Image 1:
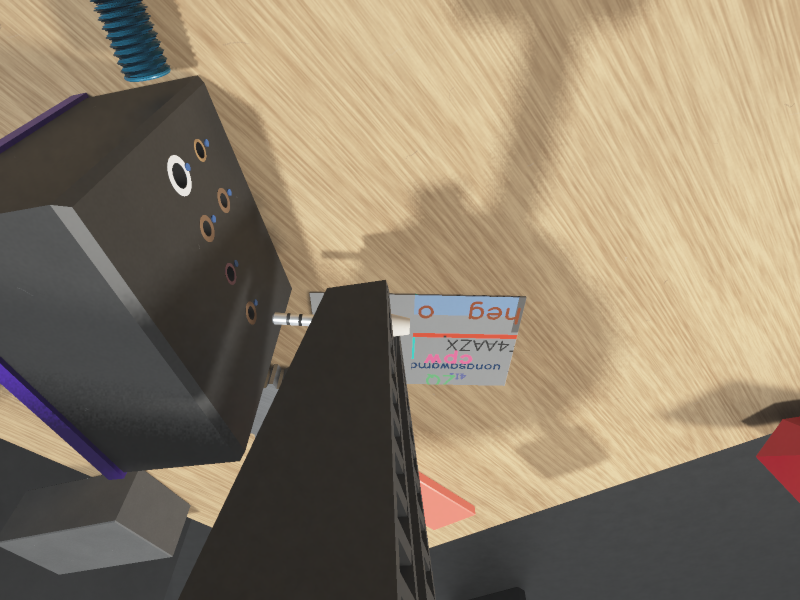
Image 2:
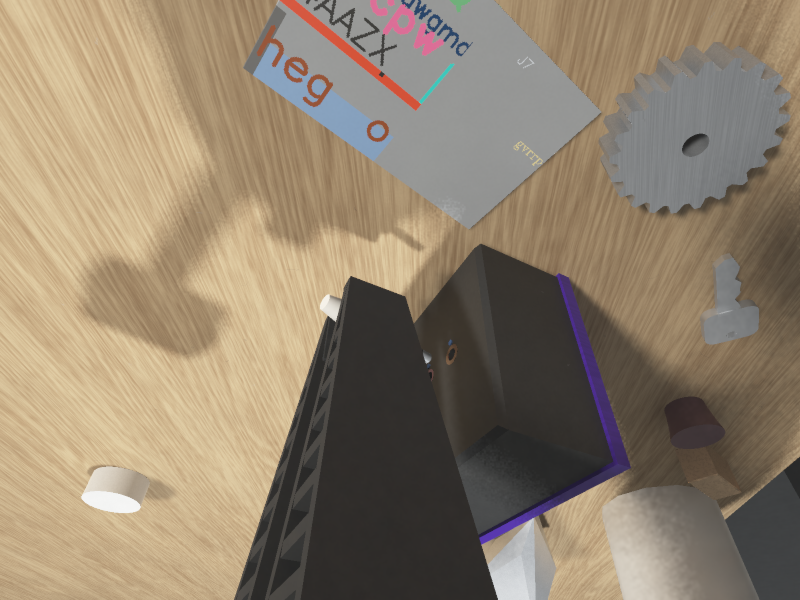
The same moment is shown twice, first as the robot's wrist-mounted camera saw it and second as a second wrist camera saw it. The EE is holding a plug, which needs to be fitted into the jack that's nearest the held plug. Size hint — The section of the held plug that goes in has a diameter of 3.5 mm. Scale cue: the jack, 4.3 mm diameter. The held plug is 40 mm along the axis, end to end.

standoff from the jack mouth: 8.4 mm
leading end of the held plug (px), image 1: (273, 318)
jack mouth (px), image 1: (251, 313)
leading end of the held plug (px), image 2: (429, 359)
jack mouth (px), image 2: (451, 354)

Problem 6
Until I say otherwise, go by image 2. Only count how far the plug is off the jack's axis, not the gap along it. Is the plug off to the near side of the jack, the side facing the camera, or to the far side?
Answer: near
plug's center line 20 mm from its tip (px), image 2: (380, 332)

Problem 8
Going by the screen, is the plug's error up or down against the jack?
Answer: The error is down on the screen.

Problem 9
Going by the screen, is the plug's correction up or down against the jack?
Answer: The correction is up on the screen.
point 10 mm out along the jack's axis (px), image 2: (425, 345)
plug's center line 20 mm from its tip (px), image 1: (341, 322)
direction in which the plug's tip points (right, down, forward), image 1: [-1.00, -0.06, -0.02]
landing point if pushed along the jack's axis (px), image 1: (246, 321)
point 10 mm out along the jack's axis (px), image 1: (282, 308)

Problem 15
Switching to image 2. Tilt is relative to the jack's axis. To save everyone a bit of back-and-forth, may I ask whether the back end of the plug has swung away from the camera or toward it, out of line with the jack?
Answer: Toward
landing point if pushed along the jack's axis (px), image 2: (451, 366)

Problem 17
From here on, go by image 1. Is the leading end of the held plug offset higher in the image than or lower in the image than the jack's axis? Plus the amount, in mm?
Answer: 2.4 mm lower

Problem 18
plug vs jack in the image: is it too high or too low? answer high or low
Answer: low

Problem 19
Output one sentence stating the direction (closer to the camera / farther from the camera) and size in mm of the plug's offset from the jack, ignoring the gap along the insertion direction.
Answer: The plug is 4.0 mm closer to the camera.

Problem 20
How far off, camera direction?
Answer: 4.0 mm too close to the camera.
